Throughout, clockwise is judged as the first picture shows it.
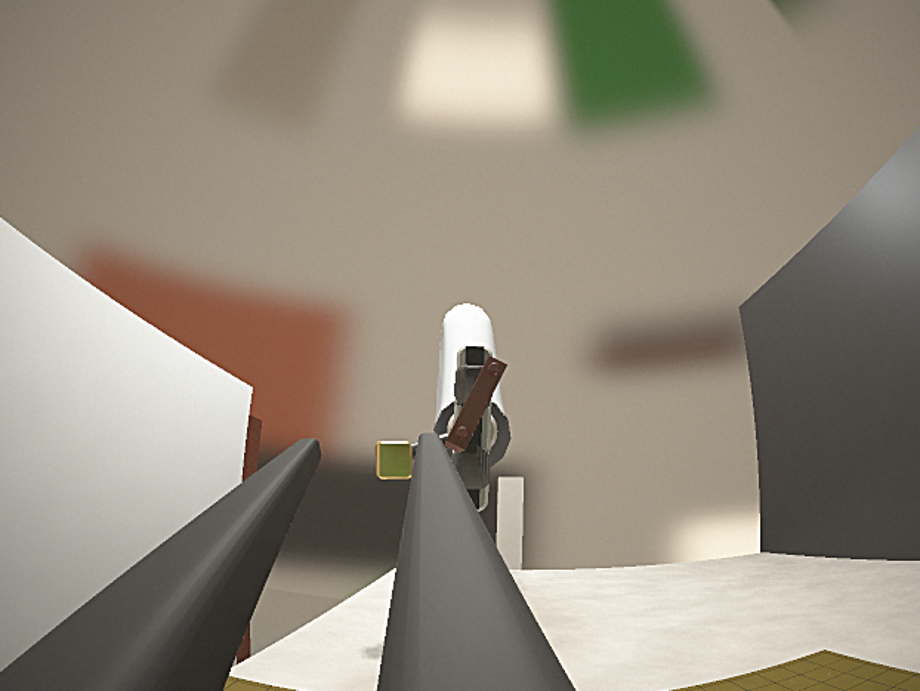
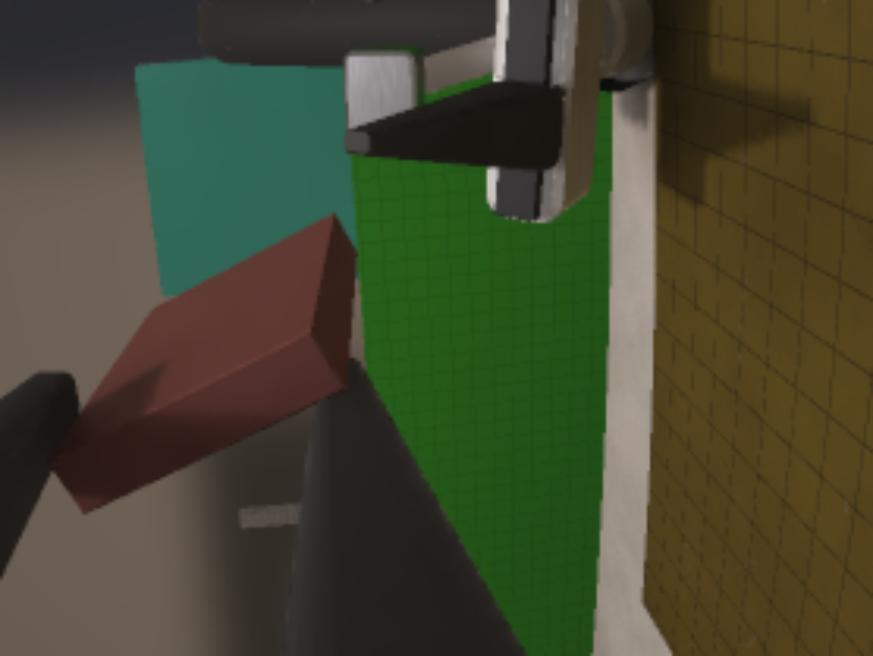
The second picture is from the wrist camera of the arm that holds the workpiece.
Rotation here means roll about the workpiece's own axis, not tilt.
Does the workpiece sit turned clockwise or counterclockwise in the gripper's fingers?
clockwise

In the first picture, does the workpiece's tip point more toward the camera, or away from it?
toward
